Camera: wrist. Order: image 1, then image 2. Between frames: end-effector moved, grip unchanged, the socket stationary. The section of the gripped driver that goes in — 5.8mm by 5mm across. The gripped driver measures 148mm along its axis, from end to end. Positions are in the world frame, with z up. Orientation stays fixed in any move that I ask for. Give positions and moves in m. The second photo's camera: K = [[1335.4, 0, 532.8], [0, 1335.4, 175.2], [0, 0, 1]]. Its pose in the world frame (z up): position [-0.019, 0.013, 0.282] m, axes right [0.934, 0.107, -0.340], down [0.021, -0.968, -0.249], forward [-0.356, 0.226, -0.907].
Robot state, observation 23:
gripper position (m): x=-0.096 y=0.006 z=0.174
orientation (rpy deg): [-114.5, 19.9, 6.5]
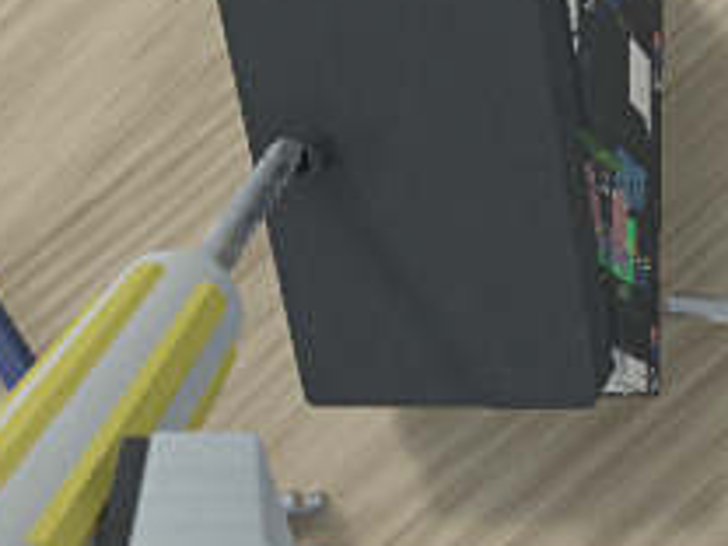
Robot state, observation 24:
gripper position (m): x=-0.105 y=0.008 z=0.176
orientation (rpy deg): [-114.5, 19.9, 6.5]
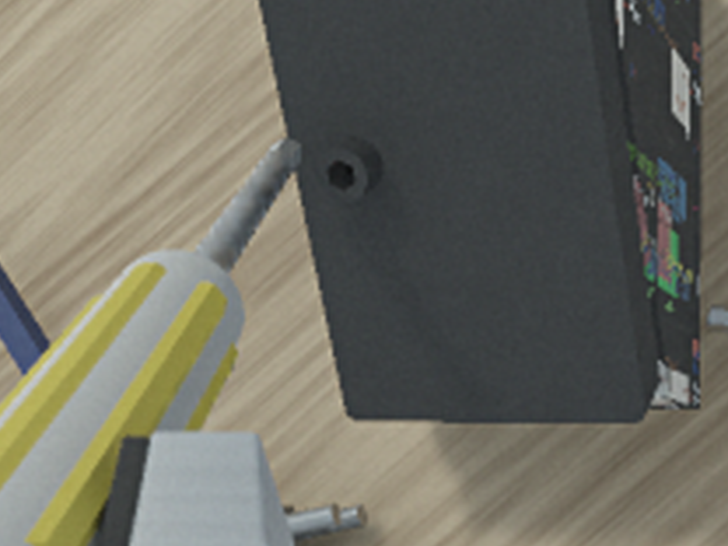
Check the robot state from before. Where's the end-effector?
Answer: x=-0.105 y=0.008 z=0.176
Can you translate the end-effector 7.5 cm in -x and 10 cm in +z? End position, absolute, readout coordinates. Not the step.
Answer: x=-0.180 y=0.008 z=0.276
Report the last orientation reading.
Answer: [-114.5, 19.9, 6.5]
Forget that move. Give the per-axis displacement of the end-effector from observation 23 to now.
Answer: x=-0.009 y=0.002 z=0.002
